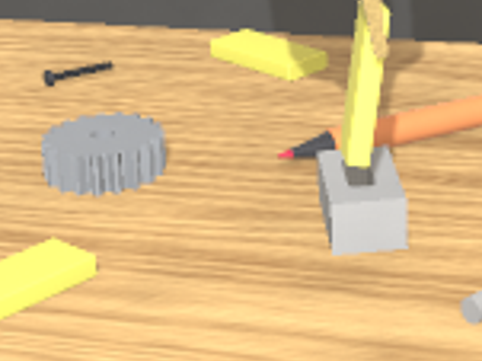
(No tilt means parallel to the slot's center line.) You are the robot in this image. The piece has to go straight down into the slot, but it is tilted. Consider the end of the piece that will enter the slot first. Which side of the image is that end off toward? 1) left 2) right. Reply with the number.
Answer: 1

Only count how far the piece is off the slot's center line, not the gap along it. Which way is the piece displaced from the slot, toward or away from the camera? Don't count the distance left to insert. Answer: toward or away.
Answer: toward

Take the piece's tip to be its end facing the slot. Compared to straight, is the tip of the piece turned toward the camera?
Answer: Yes

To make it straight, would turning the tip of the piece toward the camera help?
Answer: No
